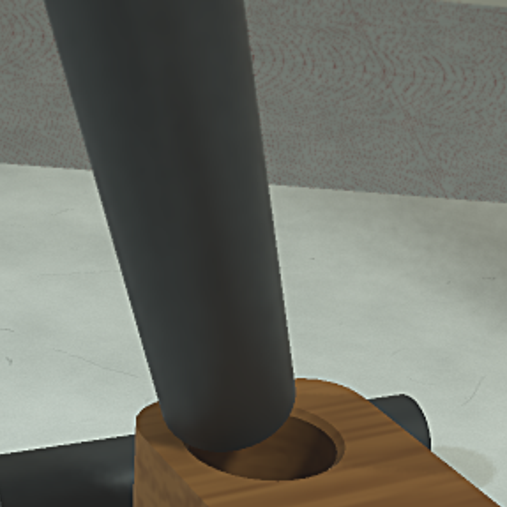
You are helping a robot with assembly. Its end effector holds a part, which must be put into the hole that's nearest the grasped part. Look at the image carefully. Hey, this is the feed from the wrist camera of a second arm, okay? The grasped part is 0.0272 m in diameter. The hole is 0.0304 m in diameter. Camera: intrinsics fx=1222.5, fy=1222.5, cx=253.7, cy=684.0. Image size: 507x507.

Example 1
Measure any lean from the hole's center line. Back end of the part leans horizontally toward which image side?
Left
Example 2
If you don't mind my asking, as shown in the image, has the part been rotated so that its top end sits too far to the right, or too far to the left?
Its top end sits 11° too far to the left.
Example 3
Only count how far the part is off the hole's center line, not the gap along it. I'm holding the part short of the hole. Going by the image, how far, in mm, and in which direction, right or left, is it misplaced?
7.8 mm, left
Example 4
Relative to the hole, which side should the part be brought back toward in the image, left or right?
Right
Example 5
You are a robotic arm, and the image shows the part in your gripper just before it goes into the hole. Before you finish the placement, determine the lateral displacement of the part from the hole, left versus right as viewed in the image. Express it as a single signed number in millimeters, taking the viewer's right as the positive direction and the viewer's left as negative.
-7.8 mm
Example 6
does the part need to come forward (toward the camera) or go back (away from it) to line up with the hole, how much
forward, 2.0 mm
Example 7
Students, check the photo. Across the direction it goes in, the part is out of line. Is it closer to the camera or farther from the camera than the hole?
Farther
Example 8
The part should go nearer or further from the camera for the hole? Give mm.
Nearer, 2.0 mm.
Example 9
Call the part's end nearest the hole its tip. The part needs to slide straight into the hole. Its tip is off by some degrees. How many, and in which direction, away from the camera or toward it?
25 degrees, away from the camera.
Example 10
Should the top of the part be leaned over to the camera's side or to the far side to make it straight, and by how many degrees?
To the far side, 25 degrees.
